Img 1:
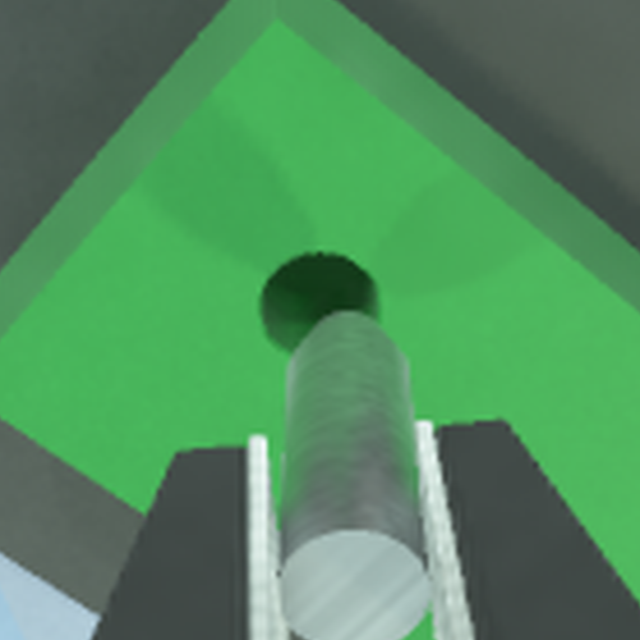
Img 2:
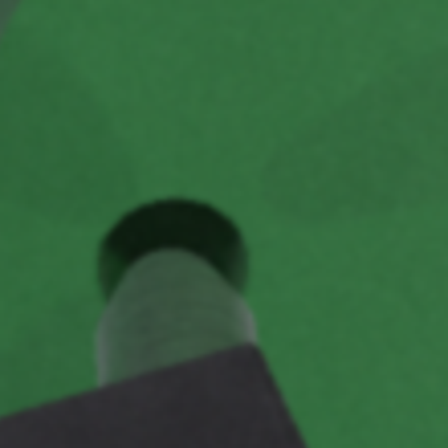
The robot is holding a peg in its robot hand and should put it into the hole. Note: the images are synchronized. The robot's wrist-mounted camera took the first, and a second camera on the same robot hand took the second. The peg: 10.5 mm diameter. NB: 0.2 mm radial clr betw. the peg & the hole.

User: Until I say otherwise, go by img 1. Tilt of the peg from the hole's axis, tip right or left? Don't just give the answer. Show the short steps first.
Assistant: Tip at (347, 345)
30 mm back along its center line: (351, 541)
If it were straight, that would be at (370, 537)
The difference has a component of 18.4 px left
At about 14.01 px/mm, that's 18.4 / 14.01 = 1.3 mm
Its rear end leans asin(1.3 / 30) = 2° that way, so its tip points right
Answer: Right
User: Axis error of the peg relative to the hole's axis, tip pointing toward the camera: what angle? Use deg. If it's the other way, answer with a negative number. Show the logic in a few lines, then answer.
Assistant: If it were straight, the peg would be seen about 28° from end-on
It's seen about 28° from end-on
Its rear end leans 28 - 28 = 0°
Answer: 0
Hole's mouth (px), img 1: (319, 307)
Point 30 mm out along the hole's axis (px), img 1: (334, 481)
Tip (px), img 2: (169, 294)
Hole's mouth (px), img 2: (173, 269)
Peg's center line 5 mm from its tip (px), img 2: (174, 331)
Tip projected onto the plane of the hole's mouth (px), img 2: (164, 243)
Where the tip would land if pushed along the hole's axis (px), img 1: (342, 305)
